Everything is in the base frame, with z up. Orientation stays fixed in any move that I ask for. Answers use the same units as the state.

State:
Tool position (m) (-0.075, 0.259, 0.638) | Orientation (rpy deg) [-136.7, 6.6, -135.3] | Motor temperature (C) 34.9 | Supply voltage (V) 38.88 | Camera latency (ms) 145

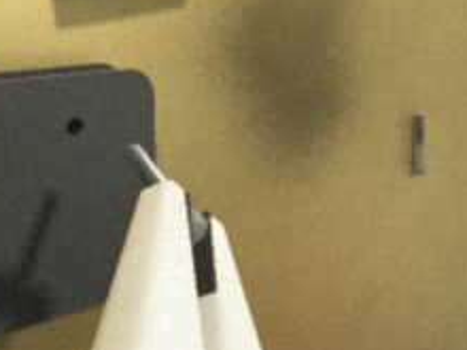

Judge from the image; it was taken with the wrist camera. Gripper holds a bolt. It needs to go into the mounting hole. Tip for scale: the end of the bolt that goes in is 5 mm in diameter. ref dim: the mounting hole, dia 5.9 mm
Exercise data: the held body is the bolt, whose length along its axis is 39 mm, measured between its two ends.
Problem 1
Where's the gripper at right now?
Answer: (-0.075, 0.259, 0.638)

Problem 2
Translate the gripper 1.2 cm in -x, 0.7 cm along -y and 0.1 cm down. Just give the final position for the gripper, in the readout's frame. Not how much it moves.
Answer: (-0.087, 0.252, 0.637)
